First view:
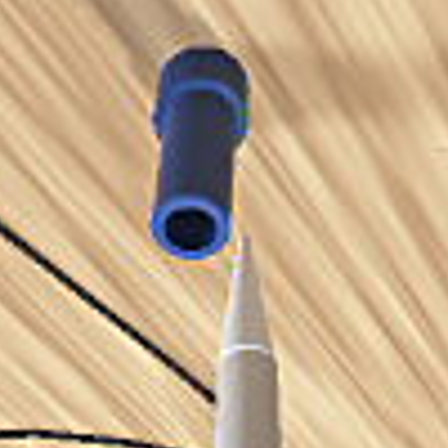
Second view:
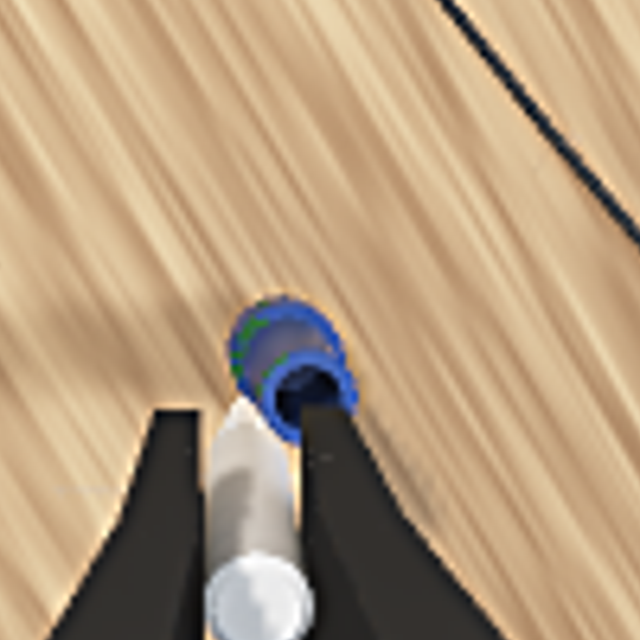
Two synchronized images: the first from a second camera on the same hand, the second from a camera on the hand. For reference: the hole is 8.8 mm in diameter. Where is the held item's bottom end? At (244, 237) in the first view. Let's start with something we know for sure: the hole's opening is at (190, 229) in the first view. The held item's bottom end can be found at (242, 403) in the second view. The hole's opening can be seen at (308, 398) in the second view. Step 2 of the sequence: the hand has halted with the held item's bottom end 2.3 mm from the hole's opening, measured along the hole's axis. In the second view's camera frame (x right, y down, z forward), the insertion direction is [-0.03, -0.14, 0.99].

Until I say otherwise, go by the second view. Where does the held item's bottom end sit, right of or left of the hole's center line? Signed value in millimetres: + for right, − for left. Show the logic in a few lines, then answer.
Tip at (242, 403), hole at (308, 398)
Gap along the axis ≈ 2.3 mm
Pushed straight in, it lands at (241, 400)
Its miss has a component of 67.1 px left
Scale that way ≈ 7.71 px/mm
Offset = 67.1 / 7.71 = 8.7 mm
Final answer: -8.7
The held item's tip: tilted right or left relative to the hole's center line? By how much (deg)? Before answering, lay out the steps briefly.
Tip at (242, 403)
50 mm back along its center line: (250, 511)
If it were straight, that would be at (272, 502)
The difference has a component of 21.5 px left
At about 10.38 px/mm, that's 21.5 / 10.38 = 2.1 mm
Its back end leans asin(2.1 / 50) = 2° that way, so its tip points right
Final answer: right, 2°
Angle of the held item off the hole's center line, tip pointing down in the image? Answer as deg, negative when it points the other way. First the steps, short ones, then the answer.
Tip at (242, 403)
50 mm back along its center line: (250, 511)
If it were straight, that would be at (272, 502)
The difference has a component of 9.6 px down in the image
At about 10.13 px/mm, that's 9.6 / 10.13 = 0.9 mm
Its back end leans asin(0.9 / 50) = 1° that way, so its tip points up in the image
Final answer: -1
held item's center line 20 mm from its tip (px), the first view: (246, 322)
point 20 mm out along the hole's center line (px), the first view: (182, 314)
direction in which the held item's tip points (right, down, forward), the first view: [0.03, -0.77, 0.64]
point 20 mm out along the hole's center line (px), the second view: (325, 430)
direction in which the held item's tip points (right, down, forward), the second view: [0.02, -0.16, 0.99]
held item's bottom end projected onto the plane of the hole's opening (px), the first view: (244, 228)
